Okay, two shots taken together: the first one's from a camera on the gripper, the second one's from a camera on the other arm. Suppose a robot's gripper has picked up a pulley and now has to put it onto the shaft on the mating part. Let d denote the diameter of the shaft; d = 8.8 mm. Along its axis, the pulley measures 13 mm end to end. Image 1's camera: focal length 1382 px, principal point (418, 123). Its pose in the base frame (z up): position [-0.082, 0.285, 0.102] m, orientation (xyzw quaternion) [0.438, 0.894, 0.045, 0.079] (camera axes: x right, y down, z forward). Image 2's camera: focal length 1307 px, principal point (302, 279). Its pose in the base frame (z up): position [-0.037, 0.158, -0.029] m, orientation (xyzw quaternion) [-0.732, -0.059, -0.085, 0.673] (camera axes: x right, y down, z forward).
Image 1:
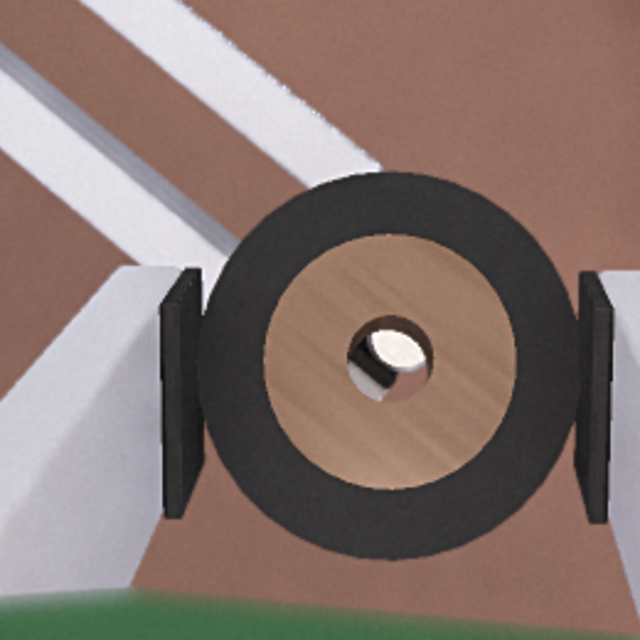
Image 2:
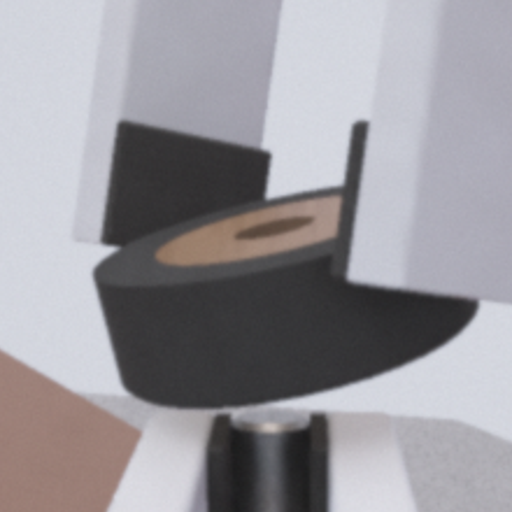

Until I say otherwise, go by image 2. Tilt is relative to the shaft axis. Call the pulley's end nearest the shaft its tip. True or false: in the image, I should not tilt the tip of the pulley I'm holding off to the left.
False

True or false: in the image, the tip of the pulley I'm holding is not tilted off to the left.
True

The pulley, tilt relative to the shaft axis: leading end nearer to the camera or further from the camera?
further

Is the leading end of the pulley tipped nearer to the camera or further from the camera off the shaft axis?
further

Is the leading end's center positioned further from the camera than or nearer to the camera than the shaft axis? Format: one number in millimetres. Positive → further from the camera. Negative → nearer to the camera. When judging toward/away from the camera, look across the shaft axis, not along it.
0.3

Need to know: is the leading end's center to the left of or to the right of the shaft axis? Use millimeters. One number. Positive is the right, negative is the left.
3.4

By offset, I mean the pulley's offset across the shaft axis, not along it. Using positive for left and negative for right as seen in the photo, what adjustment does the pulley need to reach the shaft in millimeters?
+3.4 mm

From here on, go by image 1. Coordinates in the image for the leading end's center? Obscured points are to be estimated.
(387, 370)

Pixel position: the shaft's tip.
(403, 336)

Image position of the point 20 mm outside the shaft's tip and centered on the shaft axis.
(404, 362)

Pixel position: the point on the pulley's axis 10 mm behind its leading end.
(389, 361)

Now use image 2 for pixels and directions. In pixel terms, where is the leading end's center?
(300, 342)

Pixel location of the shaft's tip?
(270, 417)

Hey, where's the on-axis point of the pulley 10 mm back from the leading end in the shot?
(280, 255)

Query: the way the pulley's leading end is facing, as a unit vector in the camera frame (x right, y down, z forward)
[0.22, 0.95, 0.22]

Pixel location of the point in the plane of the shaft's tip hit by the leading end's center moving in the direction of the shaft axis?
(300, 416)

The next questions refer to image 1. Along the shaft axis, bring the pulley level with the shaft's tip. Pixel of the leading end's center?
(387, 359)
